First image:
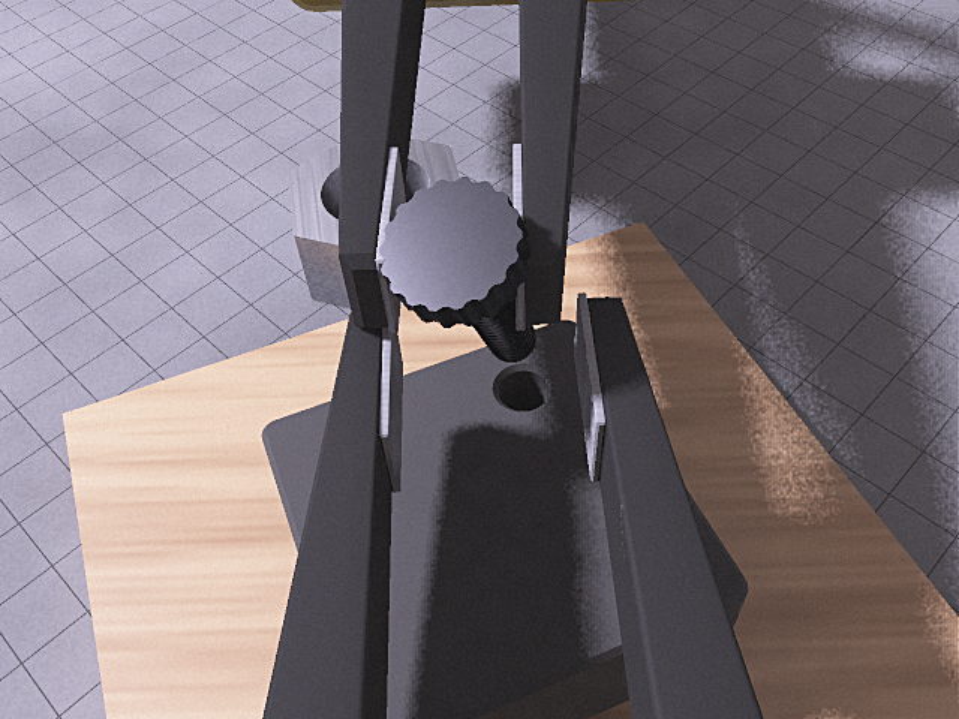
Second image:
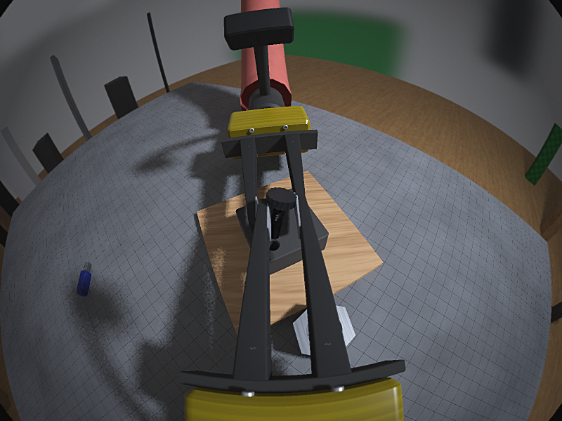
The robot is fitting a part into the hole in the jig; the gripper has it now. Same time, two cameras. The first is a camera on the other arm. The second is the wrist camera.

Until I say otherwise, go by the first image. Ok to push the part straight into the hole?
No. Swing the part's tail end 13° right and 17° farther from the camera, pivoting on its bottom. Move the part 1 mm right. Then slide it straight in.
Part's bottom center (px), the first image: x=513, y=340
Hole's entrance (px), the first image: x=523, y=387
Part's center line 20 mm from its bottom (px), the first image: x=479, y=288
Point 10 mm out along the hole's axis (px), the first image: x=522, y=350
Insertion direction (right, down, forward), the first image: [0.05, 0.63, 0.77]
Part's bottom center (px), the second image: x=273, y=236
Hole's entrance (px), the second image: x=272, y=245
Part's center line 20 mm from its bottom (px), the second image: x=278, y=212
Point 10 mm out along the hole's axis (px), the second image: x=271, y=238
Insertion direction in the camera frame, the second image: [0.04, 0.63, 0.78]
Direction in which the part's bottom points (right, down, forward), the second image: [-0.18, 0.83, 0.54]
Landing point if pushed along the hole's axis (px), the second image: x=274, y=244
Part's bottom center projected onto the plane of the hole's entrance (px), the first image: x=515, y=388
